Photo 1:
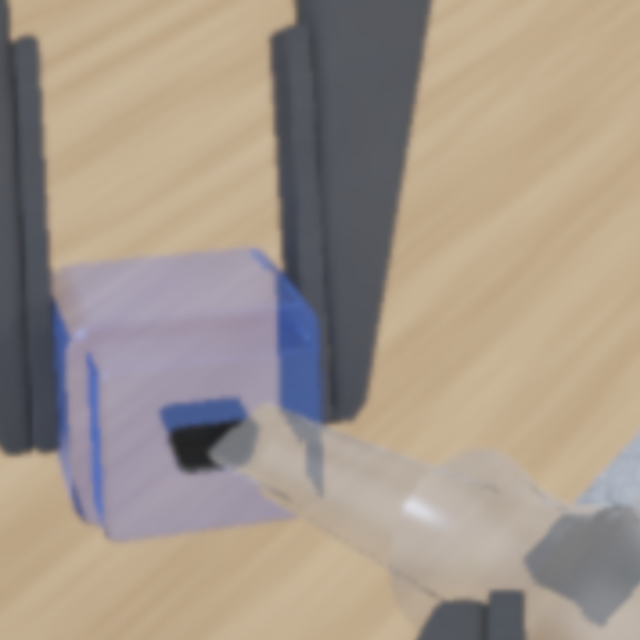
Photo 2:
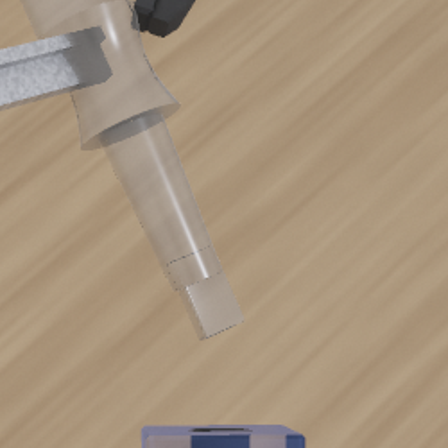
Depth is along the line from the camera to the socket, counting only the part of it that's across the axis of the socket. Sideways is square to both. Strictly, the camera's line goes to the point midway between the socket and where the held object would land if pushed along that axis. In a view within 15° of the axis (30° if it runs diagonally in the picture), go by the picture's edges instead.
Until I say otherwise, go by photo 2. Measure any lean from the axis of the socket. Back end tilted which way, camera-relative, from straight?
Toward the camera.
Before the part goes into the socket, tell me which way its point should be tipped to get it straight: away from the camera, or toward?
Toward
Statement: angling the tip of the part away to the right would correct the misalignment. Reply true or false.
false
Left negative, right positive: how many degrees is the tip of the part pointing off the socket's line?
23°
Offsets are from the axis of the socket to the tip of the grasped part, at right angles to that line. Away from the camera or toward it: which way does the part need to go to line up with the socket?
away
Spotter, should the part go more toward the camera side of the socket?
No
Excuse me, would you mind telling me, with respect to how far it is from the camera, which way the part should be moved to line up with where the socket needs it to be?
Farther from the camera
